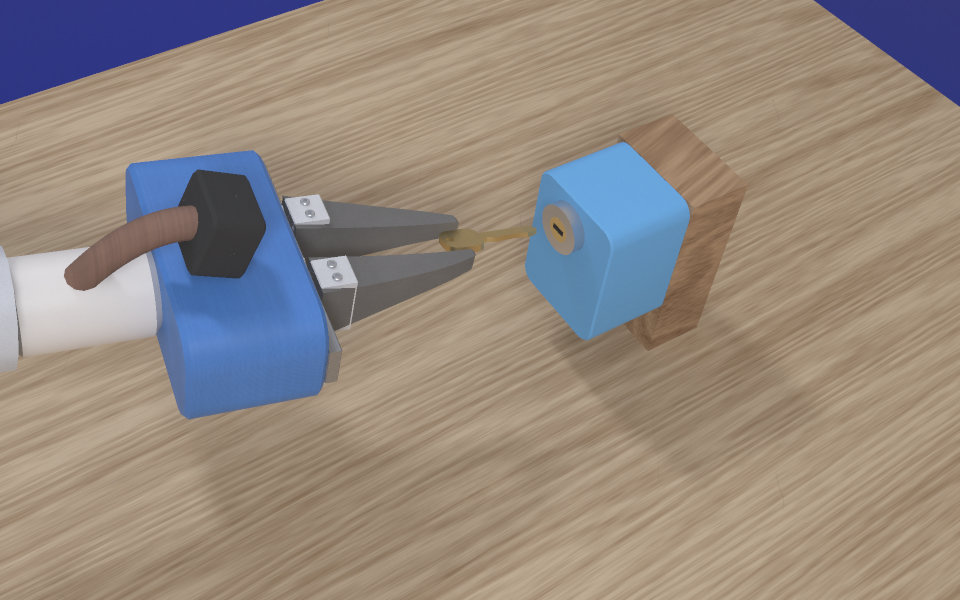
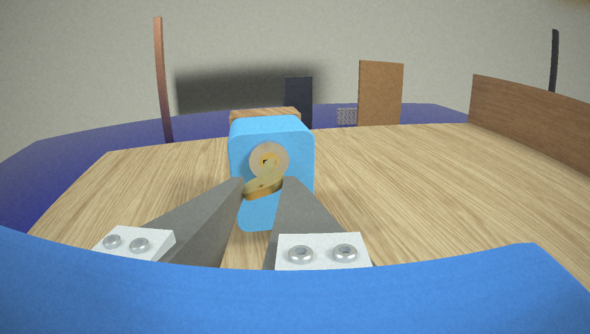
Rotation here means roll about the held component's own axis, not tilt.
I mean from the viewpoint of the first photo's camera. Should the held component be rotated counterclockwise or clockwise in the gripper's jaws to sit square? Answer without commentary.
Clockwise
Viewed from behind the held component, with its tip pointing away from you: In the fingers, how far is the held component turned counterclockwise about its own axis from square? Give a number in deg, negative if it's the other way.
19
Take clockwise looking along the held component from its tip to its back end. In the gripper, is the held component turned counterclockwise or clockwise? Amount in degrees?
Clockwise, 19 degrees
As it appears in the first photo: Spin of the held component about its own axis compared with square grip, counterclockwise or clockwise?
Counterclockwise
